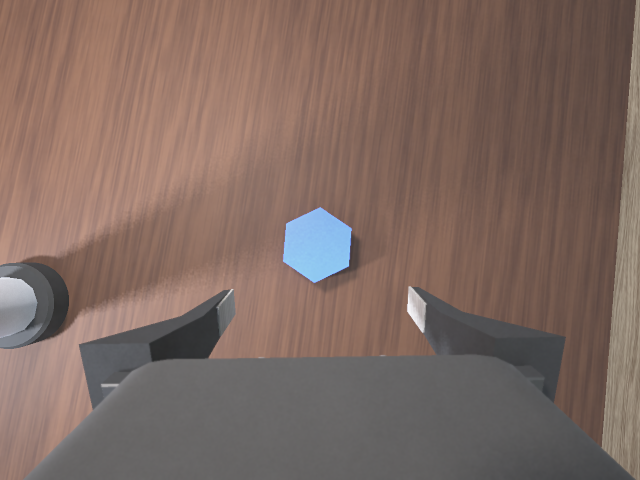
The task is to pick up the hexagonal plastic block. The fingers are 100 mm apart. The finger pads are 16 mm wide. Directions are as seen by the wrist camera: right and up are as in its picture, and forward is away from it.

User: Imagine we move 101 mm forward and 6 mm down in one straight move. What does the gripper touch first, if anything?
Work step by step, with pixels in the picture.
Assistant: Path of the gripper's tip: (321, 300) to (321, 283)
Height above the table: 146 mm to 45 mm
Nothing is in the way.
Answer: Nothing
